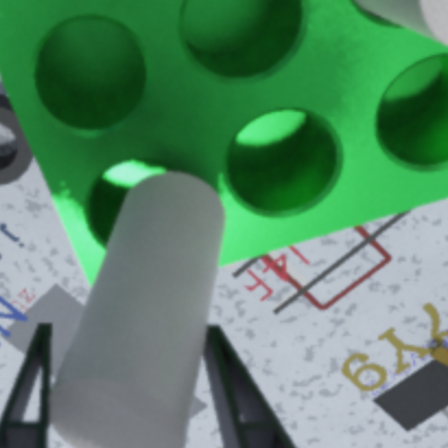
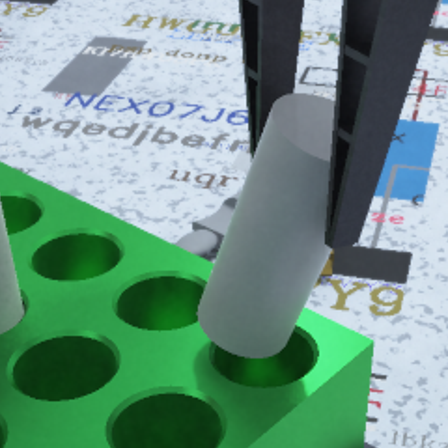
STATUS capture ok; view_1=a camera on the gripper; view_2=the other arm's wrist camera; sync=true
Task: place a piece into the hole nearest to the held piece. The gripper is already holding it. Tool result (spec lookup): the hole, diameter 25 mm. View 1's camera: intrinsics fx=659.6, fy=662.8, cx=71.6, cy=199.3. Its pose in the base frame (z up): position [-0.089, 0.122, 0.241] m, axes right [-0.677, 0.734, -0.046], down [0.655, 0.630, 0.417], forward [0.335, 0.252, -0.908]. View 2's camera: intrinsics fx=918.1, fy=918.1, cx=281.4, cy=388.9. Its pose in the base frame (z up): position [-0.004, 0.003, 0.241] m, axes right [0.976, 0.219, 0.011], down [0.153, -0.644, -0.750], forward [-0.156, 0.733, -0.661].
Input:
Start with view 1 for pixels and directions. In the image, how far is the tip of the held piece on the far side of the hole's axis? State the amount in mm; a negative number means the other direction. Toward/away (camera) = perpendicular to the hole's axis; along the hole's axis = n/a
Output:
-0.1
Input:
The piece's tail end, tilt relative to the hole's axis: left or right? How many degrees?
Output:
16.6° left
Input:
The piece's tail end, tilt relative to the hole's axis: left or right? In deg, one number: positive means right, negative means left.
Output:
-16.6
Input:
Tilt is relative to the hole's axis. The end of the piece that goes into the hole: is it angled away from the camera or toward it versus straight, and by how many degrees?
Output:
Toward the camera, 9.9°
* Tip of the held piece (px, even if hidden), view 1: (175, 212)
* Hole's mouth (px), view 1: (140, 211)
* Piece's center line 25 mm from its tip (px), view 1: (154, 285)
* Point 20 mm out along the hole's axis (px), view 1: (144, 252)
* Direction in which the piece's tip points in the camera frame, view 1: [0.29, -0.59, 0.76]
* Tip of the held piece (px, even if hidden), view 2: (242, 325)
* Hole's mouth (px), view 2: (263, 351)
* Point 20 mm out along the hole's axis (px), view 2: (263, 285)
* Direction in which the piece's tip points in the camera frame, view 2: [-0.32, 0.64, 0.70]
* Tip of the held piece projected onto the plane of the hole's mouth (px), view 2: (242, 336)
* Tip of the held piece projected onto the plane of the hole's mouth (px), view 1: (173, 205)
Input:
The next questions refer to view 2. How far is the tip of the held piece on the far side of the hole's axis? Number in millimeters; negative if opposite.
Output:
6.1
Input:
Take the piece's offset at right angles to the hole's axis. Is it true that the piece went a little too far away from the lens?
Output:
Yes
